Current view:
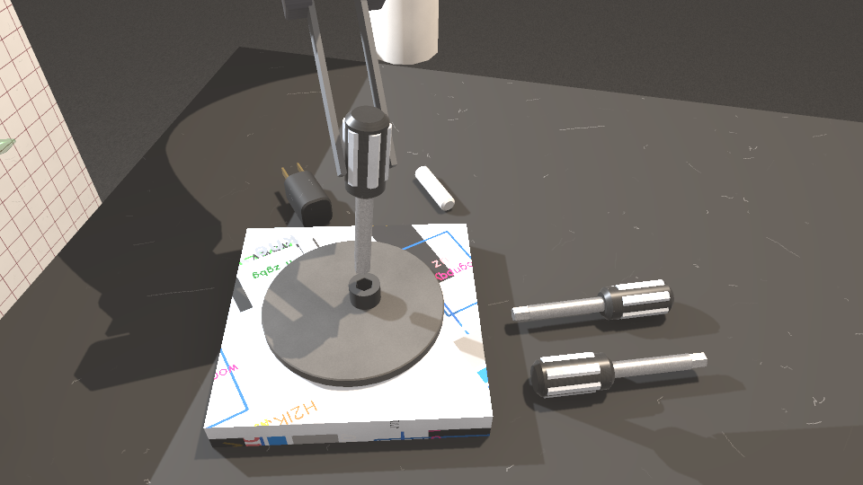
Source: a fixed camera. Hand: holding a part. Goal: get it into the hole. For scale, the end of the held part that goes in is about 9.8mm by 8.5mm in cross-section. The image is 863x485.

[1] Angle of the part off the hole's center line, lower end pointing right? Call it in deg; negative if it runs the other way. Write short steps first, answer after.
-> Lower end at (362, 270)
50 mm back along its center line: (364, 205)
If it were straight, that would be at (357, 207)
The difference has a component of 7.6 px right
At about 1.85 px/mm, that's 7.6 / 1.85 = 4.1 mm
Its back end leans asin(4.1 / 50) = 5° that way, so its lower end points left
Answer: -5
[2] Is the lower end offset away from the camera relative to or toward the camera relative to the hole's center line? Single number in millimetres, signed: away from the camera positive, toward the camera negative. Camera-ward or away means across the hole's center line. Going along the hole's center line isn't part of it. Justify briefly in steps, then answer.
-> Lower end at (362, 270), hole at (364, 284)
Gap along the axis ≈ 11.8 mm
Pushed straight in, it lands at (363, 283)
Its miss has a component of 1.1 px away from the camera
Scale that way ≈ 1.22 px/mm
Offset = 1.1 / 1.22 = 0.9 mm
Answer: +0.9
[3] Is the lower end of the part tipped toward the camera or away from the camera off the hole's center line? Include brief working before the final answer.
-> If it were straight, the part would be seen about 43° from end-on
It's seen about 45° from end-on
Its back end leans 45 - 43 = 2° away from the camera, so its lower end points toward the camera
Answer: Toward
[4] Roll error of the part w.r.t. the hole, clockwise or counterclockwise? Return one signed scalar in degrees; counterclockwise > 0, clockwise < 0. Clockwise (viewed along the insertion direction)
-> +14
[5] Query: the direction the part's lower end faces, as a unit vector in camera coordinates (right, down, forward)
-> [-0.10, 0.74, 0.67]
